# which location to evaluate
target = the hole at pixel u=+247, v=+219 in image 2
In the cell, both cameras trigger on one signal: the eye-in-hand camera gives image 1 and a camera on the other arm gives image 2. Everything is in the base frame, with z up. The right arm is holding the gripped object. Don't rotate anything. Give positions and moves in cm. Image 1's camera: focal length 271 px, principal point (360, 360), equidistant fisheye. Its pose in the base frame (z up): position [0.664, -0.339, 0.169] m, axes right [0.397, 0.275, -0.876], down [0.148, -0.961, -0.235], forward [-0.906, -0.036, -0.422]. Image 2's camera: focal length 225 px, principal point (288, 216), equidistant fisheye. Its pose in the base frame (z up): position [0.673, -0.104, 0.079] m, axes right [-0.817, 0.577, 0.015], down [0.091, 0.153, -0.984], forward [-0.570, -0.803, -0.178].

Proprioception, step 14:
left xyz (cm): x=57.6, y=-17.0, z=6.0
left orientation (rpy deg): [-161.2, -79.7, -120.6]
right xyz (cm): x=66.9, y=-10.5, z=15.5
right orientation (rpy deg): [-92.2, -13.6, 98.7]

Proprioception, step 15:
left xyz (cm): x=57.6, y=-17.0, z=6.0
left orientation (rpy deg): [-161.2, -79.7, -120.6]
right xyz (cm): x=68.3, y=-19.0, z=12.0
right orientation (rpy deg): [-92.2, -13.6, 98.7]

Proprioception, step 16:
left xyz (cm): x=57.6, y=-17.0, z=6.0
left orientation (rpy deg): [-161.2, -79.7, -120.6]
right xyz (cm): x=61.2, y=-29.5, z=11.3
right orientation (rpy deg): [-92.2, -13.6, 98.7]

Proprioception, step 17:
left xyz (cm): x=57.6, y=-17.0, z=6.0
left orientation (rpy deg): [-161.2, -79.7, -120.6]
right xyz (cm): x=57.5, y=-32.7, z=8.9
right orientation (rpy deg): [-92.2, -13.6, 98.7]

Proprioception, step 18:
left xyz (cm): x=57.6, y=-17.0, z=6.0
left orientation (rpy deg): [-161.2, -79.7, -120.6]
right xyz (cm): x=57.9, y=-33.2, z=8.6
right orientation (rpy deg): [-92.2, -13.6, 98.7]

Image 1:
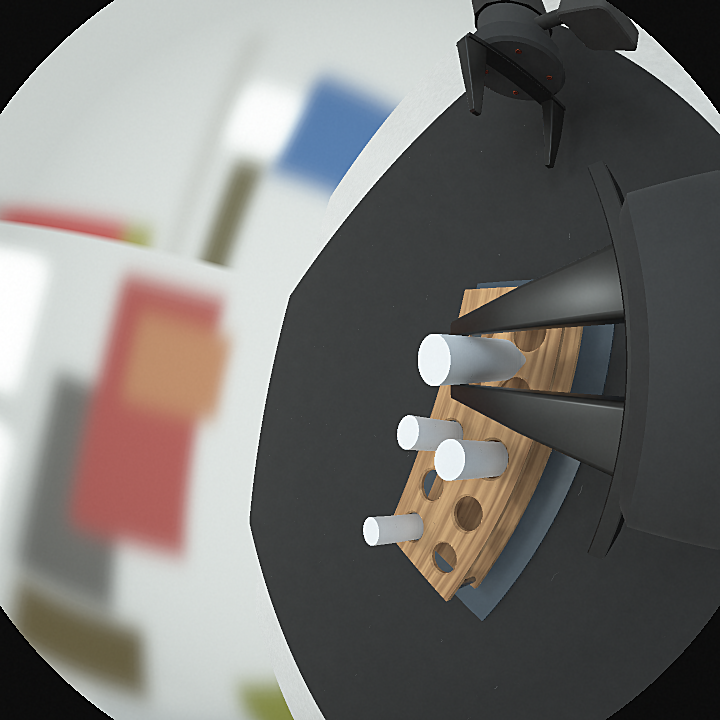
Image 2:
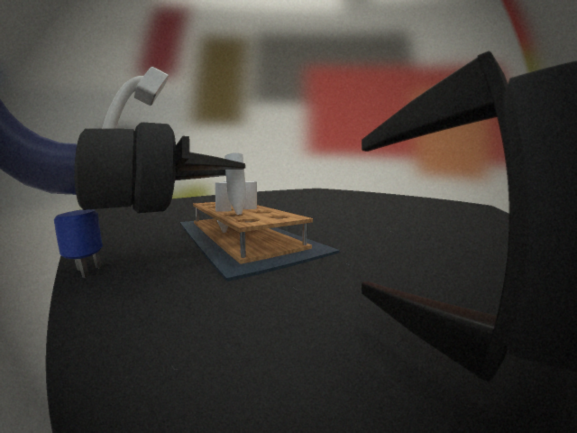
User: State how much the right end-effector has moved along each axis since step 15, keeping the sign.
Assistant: x=-10.4, y=-14.2, z=-3.4
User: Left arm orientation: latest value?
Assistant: [-161.2, -79.7, -120.6]
